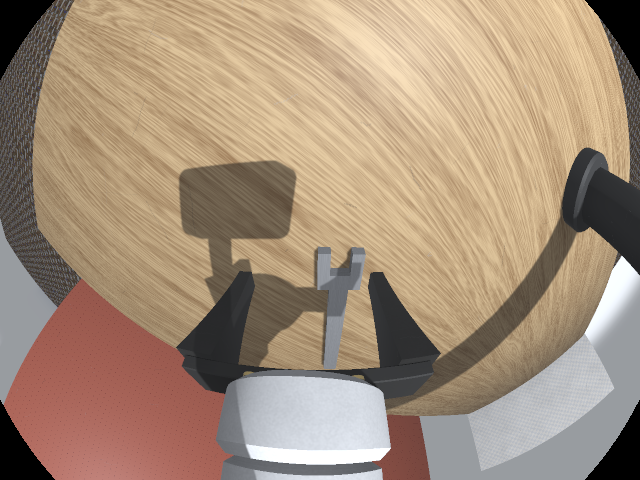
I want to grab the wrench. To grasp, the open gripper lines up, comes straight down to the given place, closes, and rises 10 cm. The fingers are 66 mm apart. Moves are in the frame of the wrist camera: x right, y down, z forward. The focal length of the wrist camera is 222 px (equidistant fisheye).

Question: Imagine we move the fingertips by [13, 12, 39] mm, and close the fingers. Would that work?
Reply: Yes.
